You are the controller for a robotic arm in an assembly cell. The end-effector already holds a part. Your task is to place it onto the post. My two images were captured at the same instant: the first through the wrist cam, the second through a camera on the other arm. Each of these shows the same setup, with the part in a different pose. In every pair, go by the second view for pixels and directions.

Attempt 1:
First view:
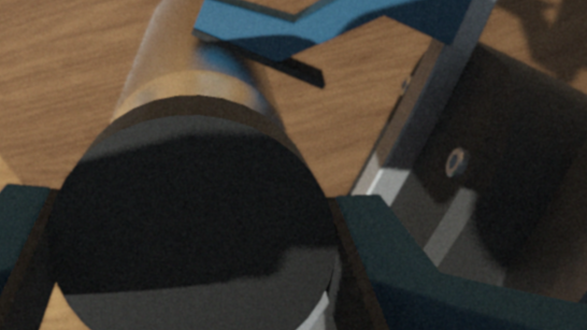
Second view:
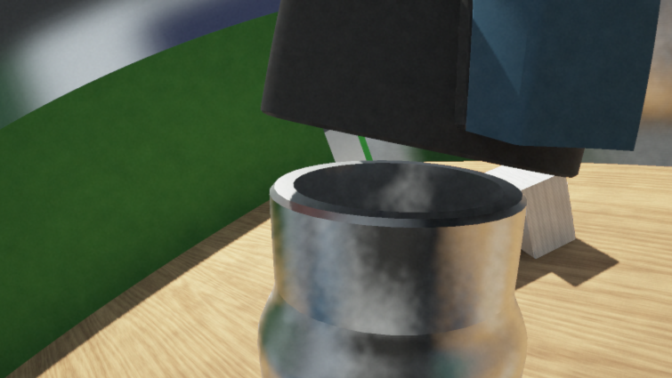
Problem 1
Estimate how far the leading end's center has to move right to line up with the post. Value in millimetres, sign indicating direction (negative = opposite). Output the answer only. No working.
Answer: -2
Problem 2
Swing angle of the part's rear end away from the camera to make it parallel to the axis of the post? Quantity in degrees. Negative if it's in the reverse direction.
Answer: -4
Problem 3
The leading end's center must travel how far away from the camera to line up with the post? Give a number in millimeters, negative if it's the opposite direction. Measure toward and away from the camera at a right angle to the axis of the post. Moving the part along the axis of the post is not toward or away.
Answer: -1
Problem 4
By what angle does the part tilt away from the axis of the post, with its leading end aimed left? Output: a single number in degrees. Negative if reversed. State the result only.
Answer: 9
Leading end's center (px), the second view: [420, 137]
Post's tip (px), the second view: [398, 182]

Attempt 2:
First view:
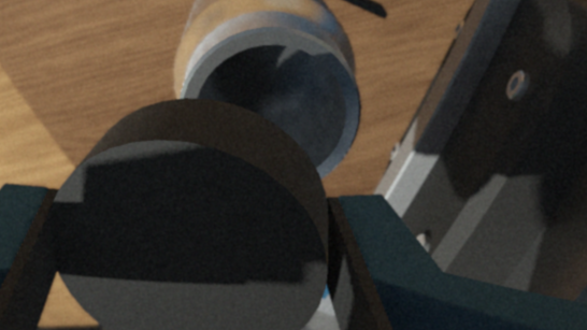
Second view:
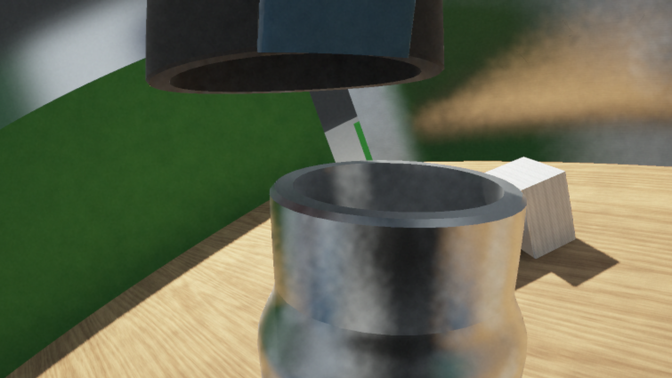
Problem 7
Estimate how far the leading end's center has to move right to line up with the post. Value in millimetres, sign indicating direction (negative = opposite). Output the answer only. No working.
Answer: 11
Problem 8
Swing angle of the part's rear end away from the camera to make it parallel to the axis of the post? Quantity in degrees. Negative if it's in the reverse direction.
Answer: -8
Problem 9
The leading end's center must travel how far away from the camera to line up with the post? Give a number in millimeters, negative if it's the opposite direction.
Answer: -6
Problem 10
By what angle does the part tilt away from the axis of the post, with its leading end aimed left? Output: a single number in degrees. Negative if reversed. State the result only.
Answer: -2
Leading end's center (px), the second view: [295, 76]
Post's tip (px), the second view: [398, 182]
